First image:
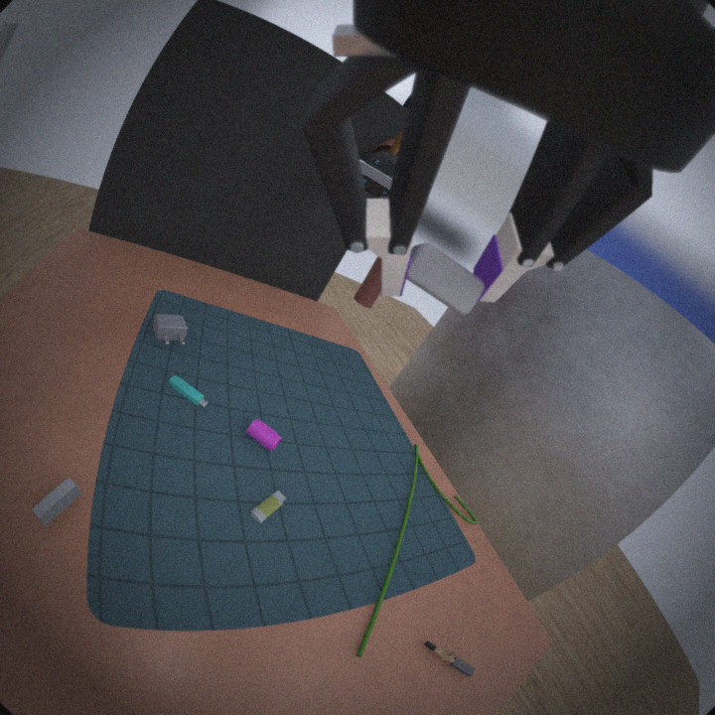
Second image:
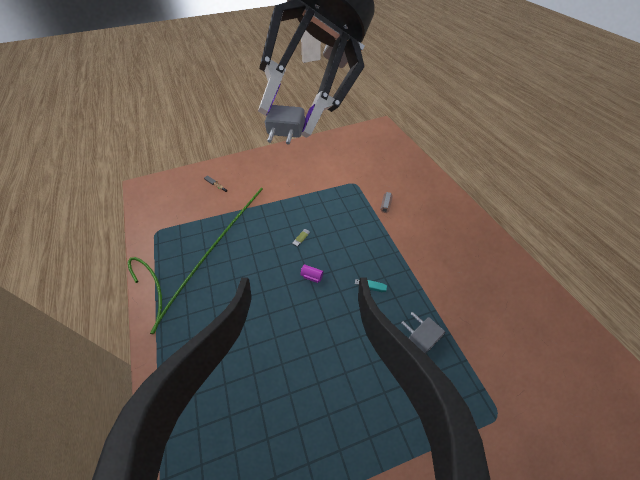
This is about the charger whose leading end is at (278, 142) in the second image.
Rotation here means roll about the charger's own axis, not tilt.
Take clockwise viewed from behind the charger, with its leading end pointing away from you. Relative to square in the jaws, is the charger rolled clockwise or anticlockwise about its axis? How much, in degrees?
Clockwise, 30 degrees
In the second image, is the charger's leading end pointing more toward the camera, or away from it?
Toward
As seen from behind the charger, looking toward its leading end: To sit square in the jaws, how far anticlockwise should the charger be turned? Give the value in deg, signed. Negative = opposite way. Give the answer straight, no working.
30
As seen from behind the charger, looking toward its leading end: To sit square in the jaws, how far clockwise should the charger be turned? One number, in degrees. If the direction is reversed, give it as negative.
-30
